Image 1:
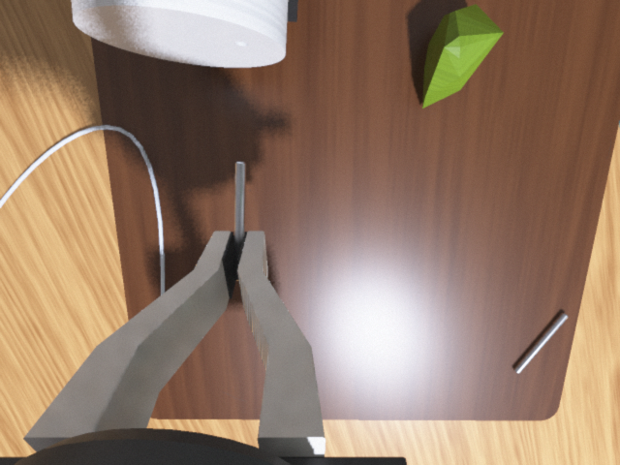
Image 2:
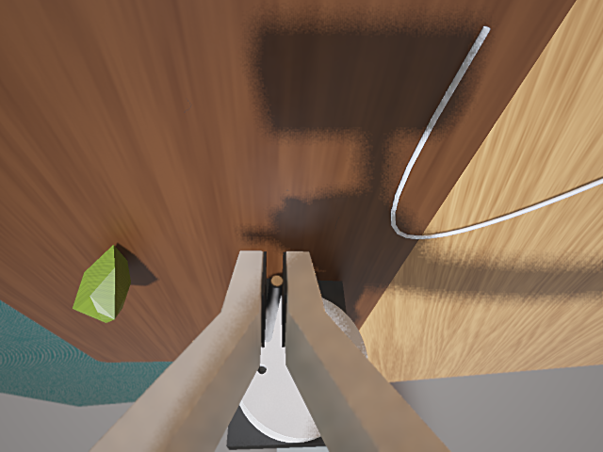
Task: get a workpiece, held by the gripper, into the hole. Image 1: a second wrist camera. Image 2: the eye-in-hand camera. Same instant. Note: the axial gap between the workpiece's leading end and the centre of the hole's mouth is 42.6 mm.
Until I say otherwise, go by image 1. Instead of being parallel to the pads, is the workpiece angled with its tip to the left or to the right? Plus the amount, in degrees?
4° right
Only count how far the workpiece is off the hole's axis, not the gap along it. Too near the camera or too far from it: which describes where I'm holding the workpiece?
Too far from it.
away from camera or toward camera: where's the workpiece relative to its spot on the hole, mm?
away from camera, 2.4 mm
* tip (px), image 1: (240, 161)
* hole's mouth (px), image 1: (241, 43)
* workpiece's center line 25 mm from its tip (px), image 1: (239, 222)
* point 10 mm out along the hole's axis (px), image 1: (241, 73)
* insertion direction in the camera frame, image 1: [0.07, -0.97, -0.24]
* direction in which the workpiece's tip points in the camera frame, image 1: [0.07, -0.97, -0.24]
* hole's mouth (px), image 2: (261, 369)
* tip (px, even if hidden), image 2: (266, 337)
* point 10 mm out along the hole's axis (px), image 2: (262, 364)
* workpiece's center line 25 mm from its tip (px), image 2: (270, 314)
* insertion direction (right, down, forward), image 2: [-0.15, 0.61, 0.78]
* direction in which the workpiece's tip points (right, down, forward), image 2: [-0.15, 0.61, 0.78]
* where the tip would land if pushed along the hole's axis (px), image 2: (262, 364)
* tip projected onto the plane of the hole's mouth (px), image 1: (243, 45)
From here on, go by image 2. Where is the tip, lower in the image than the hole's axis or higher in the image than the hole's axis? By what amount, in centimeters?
0.25 cm higher
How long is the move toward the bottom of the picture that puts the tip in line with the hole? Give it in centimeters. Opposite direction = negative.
0.25
